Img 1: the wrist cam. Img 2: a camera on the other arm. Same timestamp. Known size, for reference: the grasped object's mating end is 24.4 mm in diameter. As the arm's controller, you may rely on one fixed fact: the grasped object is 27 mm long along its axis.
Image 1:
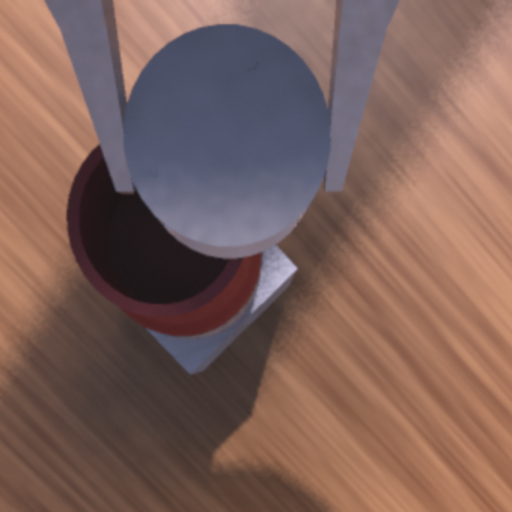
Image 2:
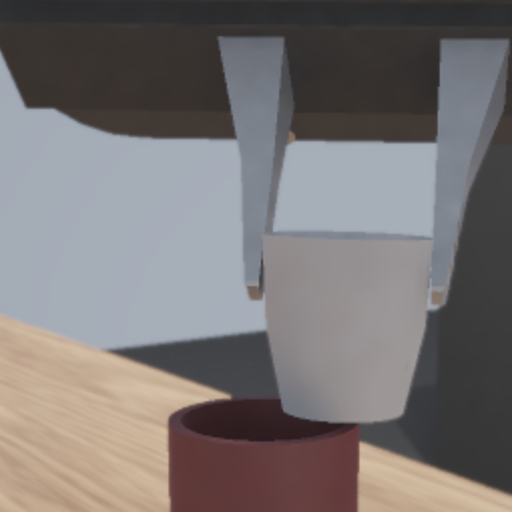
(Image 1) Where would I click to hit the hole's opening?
[158, 222]
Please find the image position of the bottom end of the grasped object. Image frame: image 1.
[231, 191]
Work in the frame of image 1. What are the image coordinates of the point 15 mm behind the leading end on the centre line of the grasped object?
[229, 164]
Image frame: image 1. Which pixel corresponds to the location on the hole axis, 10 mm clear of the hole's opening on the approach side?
[150, 211]
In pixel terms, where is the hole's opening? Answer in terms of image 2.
[264, 418]
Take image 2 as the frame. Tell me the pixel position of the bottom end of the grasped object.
[343, 409]
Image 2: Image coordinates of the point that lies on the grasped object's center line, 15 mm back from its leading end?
[345, 313]
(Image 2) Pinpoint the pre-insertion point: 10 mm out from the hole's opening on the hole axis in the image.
[264, 353]
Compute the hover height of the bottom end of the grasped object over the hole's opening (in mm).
0.6
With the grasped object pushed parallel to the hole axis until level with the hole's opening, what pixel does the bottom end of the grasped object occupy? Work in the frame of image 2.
[343, 414]
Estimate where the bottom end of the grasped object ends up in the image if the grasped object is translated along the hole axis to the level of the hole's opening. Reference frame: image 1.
[231, 191]
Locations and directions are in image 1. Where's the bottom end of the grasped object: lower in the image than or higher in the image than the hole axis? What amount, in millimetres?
4.5 mm higher
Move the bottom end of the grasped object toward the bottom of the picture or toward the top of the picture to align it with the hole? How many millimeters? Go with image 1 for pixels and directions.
4.5 mm down
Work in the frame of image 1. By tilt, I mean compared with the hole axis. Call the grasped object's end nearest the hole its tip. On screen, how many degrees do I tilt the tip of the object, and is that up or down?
3°, up
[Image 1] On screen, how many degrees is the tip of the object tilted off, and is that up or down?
3°, down
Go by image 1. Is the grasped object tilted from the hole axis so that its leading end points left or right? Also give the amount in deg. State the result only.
1° left
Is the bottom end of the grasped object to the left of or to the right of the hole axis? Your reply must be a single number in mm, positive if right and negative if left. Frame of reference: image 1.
11.6
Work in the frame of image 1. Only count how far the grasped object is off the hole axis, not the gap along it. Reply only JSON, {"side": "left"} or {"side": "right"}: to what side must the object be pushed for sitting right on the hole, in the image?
{"side": "left"}
